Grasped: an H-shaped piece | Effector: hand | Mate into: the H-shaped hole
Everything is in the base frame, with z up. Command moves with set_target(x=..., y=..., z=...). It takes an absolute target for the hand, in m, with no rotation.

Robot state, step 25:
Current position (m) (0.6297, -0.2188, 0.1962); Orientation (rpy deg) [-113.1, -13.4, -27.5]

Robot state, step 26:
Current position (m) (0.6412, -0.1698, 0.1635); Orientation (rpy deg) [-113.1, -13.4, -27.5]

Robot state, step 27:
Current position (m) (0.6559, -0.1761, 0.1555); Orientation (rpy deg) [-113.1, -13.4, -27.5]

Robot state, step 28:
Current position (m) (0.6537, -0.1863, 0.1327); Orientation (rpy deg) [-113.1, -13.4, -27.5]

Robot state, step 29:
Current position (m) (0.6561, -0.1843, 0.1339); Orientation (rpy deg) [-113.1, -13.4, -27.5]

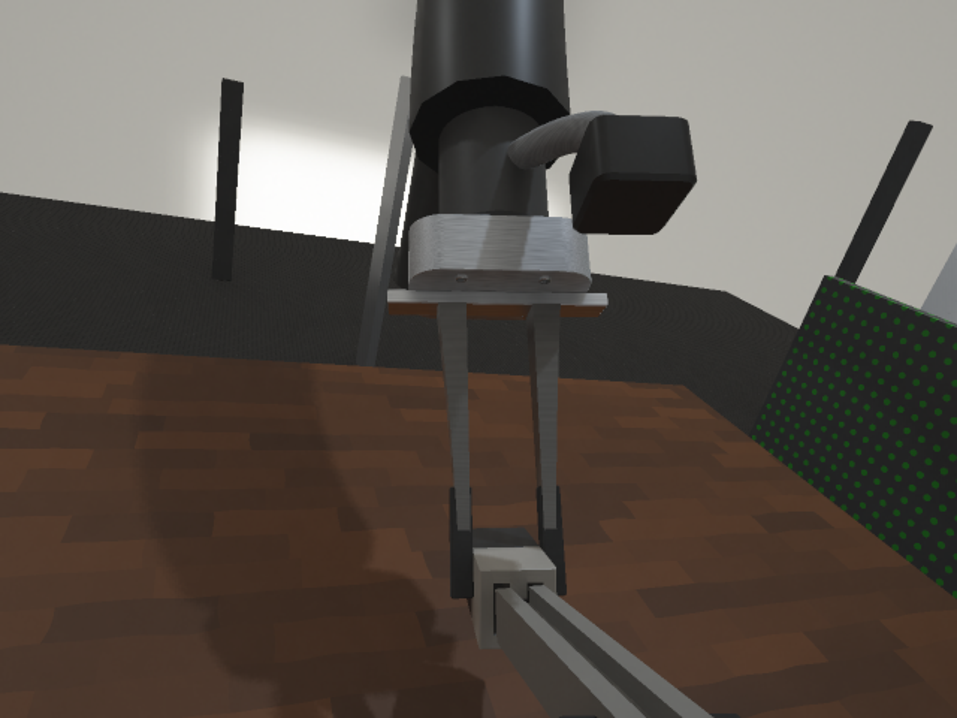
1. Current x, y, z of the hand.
(0.6561, -0.1843, 0.1339)
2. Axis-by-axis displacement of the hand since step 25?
(0.0264, 0.0345, -0.0623)
